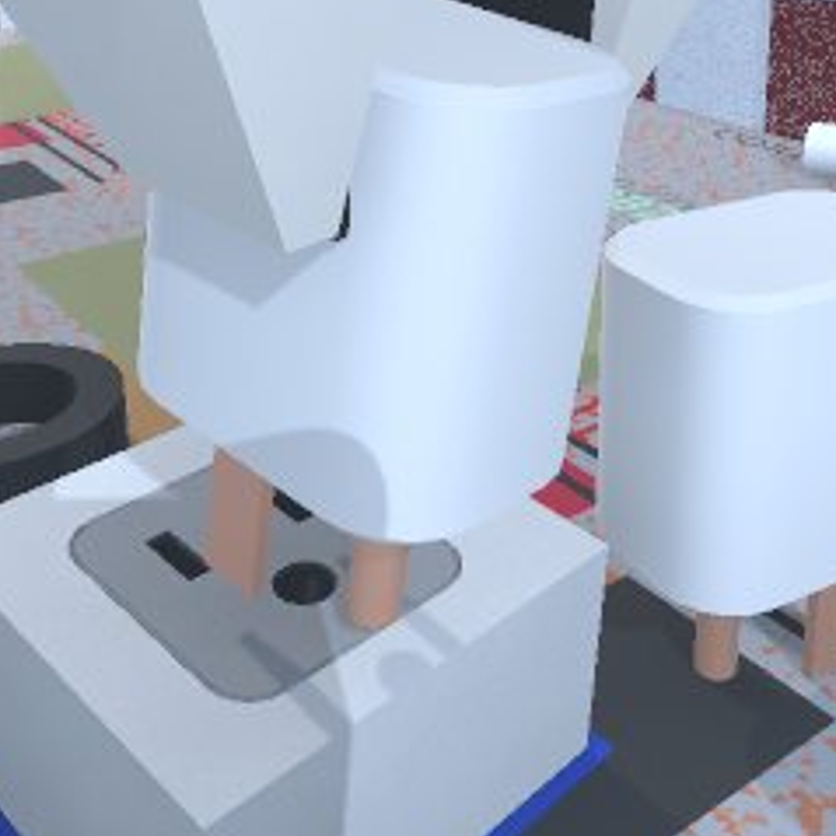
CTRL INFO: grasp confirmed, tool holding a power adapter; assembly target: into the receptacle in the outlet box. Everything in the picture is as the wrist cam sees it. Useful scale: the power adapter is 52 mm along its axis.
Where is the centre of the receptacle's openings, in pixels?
[265, 551]
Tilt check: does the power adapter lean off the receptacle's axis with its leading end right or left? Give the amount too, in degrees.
Left, 4.9°
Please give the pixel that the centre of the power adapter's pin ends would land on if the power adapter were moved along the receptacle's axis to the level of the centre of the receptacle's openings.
[325, 606]
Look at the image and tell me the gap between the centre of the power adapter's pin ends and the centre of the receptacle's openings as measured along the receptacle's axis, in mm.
3 mm
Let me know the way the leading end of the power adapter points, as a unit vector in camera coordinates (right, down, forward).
[-0.13, 0.95, 0.29]
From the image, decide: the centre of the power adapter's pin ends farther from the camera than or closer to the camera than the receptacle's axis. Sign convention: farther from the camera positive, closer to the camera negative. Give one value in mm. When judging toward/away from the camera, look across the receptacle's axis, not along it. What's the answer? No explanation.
-8
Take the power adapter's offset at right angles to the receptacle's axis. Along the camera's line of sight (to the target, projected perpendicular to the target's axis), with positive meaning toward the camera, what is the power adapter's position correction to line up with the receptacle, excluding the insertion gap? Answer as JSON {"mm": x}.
{"mm": -8}
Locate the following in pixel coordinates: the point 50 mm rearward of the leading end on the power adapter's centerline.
[391, 40]
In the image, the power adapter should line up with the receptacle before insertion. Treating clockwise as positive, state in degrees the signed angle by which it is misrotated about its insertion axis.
-2.9°
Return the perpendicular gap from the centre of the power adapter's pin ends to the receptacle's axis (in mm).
10 mm
